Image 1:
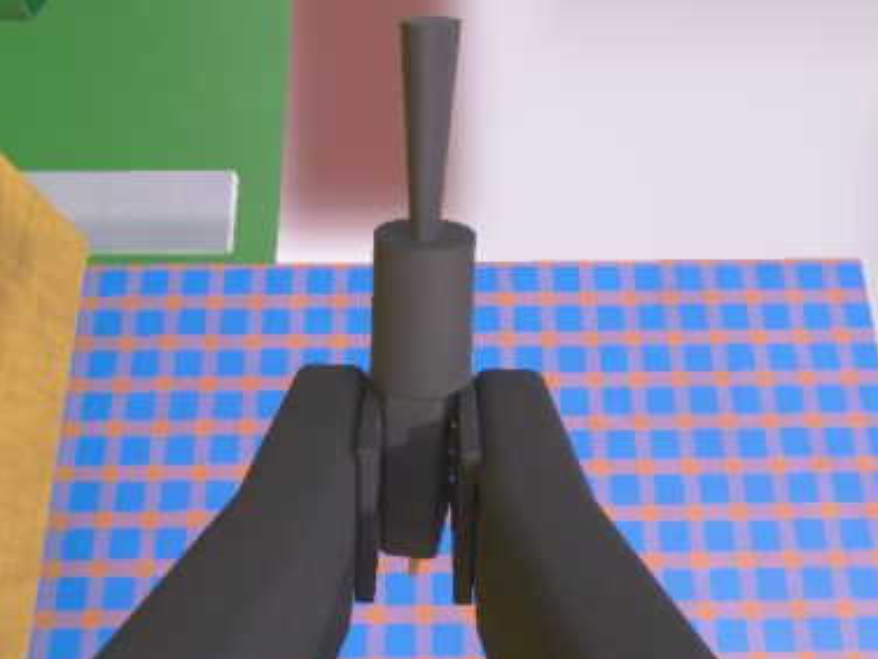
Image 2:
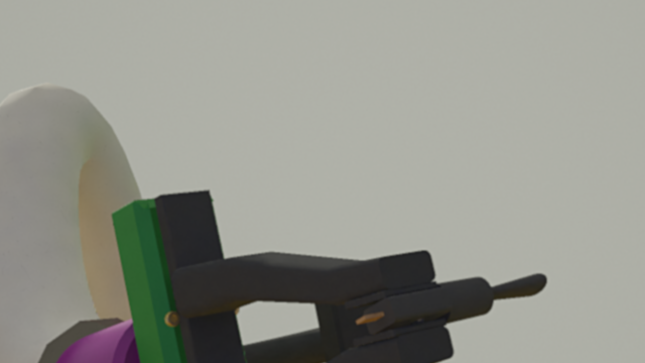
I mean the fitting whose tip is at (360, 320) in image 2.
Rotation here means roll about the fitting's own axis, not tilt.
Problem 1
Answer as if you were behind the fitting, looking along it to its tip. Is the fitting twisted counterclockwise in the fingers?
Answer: No
